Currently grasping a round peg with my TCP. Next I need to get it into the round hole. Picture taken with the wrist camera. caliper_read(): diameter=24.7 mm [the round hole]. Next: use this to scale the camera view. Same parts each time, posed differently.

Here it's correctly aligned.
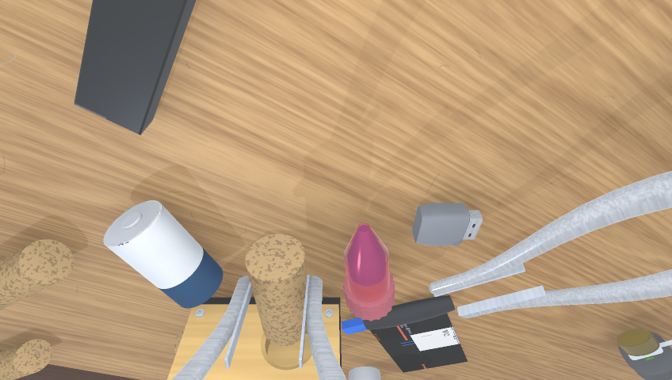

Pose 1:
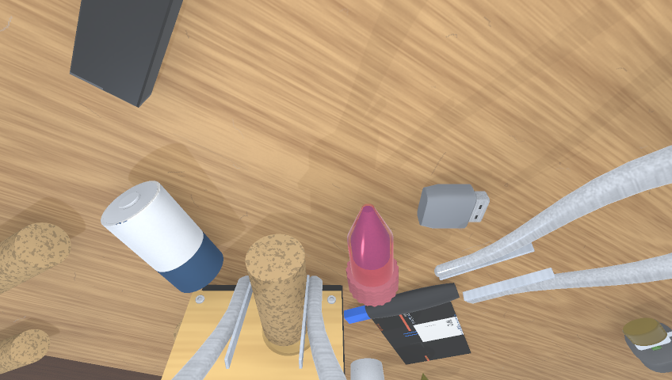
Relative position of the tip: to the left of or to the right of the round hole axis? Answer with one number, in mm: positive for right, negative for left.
-2.0
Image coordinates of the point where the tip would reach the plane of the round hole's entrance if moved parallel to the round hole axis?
(287, 332)
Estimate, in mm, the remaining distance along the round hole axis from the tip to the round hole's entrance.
9.6 mm

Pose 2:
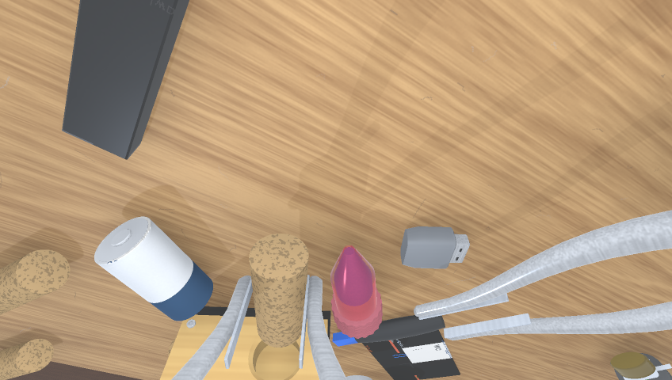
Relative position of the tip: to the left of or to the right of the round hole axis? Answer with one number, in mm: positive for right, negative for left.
+5.3
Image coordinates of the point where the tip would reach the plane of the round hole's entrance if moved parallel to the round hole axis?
(285, 348)
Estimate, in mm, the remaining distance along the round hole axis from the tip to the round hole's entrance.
26.8 mm

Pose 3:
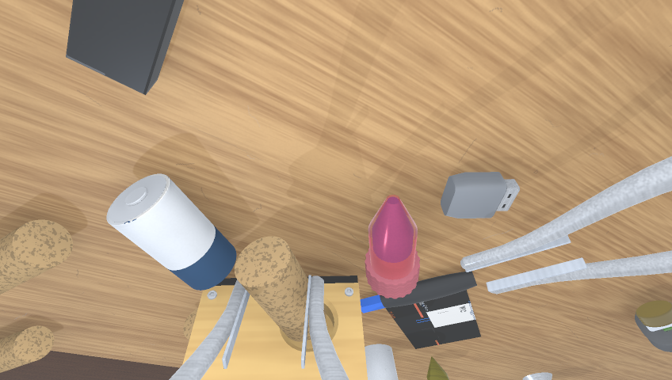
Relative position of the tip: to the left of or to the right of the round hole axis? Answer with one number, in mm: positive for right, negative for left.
-2.2
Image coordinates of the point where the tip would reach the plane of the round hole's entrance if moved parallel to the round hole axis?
(304, 320)
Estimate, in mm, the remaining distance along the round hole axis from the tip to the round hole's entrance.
3.0 mm

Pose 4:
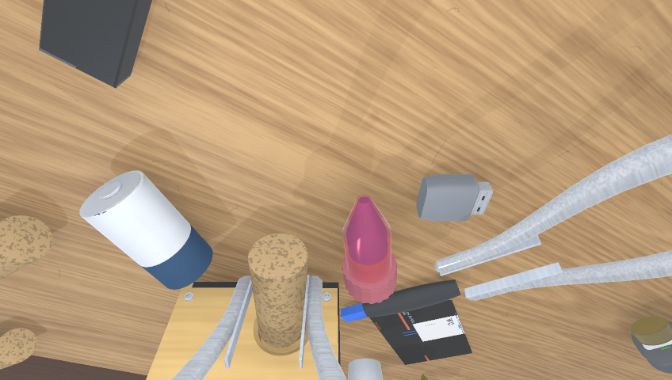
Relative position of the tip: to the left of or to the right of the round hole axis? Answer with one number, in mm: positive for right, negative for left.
-0.6
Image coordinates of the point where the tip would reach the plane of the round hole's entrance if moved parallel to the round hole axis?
(282, 325)
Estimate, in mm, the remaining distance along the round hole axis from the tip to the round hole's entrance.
1.5 mm

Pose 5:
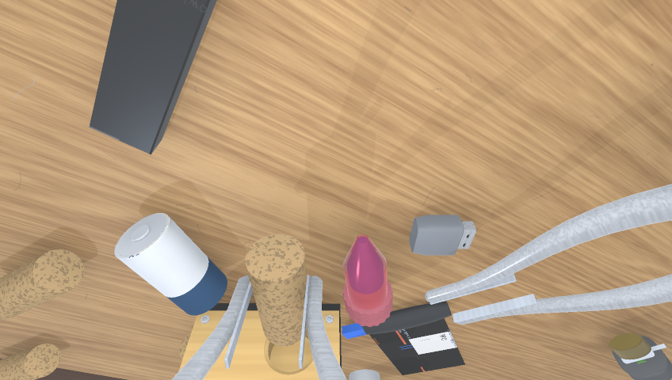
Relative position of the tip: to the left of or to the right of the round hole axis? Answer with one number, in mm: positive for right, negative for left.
-0.5
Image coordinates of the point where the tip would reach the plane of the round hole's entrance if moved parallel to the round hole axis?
(290, 347)
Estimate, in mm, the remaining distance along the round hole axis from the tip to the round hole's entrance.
27.2 mm

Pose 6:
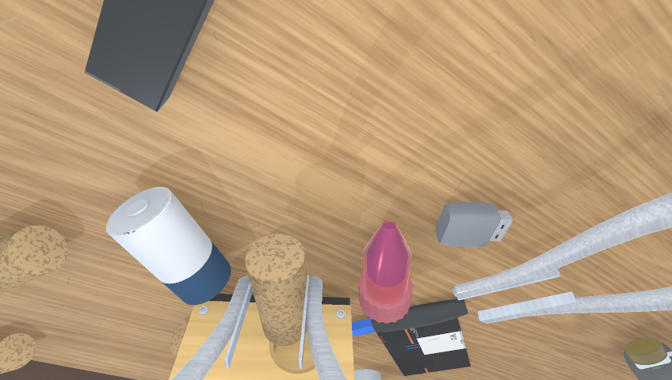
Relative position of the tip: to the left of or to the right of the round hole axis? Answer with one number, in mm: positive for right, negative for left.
-5.9
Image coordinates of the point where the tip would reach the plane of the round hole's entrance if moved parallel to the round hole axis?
(286, 331)
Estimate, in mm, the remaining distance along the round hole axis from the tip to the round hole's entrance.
8.6 mm

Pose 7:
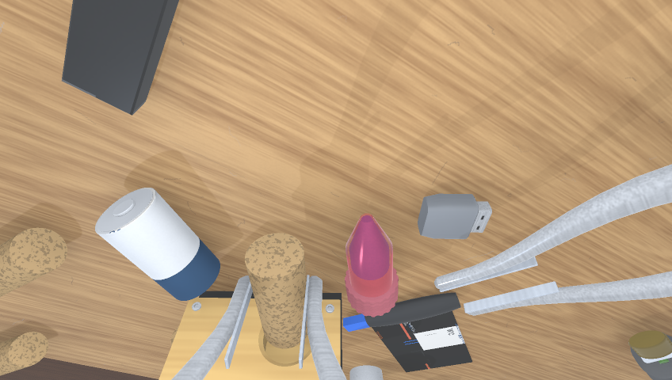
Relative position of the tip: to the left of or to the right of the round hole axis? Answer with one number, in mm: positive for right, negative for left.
+0.4
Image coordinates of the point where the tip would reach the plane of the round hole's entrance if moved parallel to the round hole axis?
(288, 335)
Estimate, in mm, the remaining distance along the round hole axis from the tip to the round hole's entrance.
10.6 mm
